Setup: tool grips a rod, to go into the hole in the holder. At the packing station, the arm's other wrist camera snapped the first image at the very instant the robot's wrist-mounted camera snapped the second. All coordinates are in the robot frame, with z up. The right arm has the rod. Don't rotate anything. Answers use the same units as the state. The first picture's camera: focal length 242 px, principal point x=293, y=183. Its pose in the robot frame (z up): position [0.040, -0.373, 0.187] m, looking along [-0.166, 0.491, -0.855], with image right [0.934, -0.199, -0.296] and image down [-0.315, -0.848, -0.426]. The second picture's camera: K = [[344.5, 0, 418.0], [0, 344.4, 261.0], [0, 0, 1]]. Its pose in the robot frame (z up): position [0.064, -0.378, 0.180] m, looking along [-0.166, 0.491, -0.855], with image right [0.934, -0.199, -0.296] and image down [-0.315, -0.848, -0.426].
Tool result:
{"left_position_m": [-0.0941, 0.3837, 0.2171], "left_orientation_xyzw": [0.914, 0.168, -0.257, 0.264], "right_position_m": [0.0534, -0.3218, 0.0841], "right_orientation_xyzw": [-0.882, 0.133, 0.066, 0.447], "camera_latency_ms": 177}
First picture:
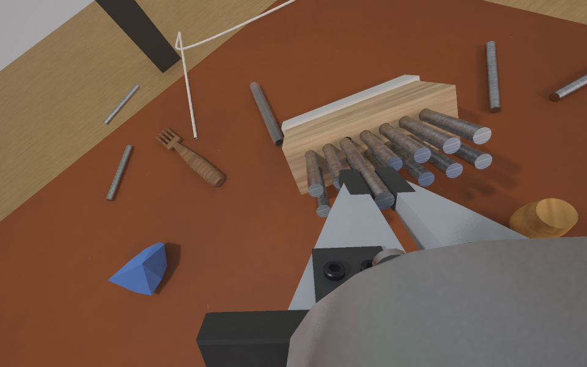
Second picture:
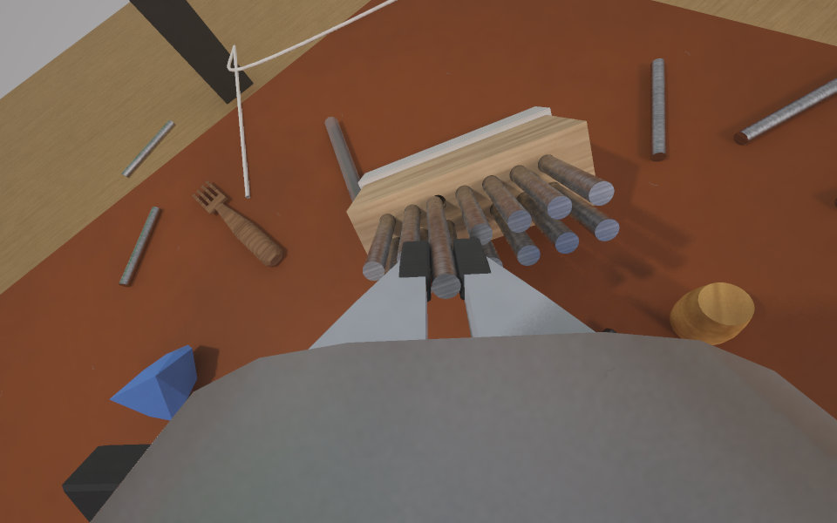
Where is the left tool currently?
[-0.0941, 0.3837, 0.2171]

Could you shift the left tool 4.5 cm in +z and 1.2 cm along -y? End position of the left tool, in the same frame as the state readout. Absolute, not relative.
[-0.0941, 0.3717, 0.2621]

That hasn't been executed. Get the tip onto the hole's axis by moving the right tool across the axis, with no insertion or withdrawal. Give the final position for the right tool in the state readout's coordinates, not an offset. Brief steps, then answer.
Now at [0.0534, -0.3218, 0.0841]
Move by [0.0015, -0.0006, -0.0008]
x: 0.0534 + 0.0015 = 0.0549
y: -0.3218 - 0.0006 = -0.3224
z: 0.0841 - 0.0008 = 0.0833
=> [0.0549, -0.3224, 0.0833]
